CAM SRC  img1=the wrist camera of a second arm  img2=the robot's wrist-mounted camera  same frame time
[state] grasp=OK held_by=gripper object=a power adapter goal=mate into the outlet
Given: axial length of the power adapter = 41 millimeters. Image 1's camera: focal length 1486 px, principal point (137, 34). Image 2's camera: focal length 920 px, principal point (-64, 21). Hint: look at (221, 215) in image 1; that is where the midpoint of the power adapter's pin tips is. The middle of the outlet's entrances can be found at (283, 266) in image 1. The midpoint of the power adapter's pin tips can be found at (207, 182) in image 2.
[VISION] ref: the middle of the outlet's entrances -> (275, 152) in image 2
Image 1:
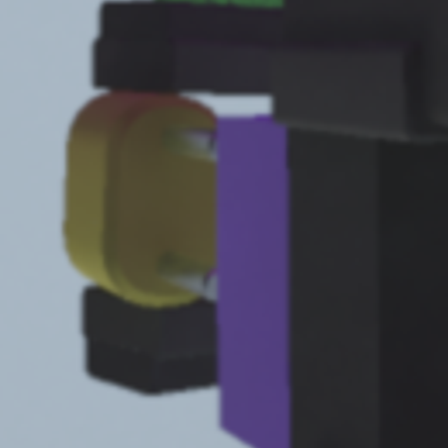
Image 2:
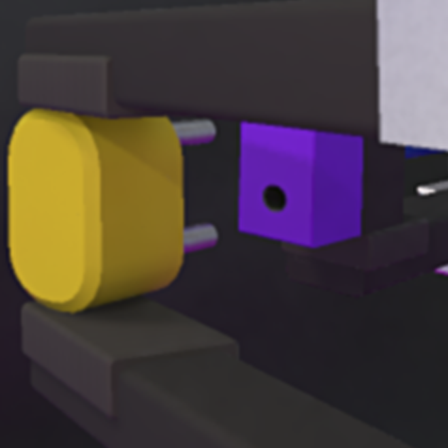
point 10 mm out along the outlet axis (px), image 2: (247, 156)
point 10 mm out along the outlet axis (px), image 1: (248, 255)
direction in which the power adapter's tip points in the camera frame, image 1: [0.35, 0.00, -0.94]

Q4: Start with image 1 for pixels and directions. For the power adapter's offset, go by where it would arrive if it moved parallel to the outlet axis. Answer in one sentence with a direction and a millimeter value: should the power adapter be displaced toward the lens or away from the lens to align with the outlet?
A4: It should be displaced 3.3 mm toward the lens.

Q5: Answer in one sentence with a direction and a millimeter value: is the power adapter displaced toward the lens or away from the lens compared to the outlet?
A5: It is displaced 3.3 mm away from the lens.

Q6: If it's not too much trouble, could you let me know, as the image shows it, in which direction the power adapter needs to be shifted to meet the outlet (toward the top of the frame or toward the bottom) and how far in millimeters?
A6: Toward the bottom of the frame, 3.8 mm
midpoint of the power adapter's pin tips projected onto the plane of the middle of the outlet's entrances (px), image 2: (294, 168)
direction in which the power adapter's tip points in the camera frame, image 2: [0.80, 0.00, 0.60]
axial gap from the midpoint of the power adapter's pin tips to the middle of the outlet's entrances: 29.4 mm
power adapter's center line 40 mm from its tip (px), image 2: (50, 208)

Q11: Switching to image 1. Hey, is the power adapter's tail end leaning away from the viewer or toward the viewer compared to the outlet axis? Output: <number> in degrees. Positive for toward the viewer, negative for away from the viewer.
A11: +1

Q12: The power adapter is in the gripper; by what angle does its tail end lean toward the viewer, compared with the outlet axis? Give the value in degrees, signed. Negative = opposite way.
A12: +1
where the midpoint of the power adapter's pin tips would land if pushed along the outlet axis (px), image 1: (316, 242)
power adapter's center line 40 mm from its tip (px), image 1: (122, 187)
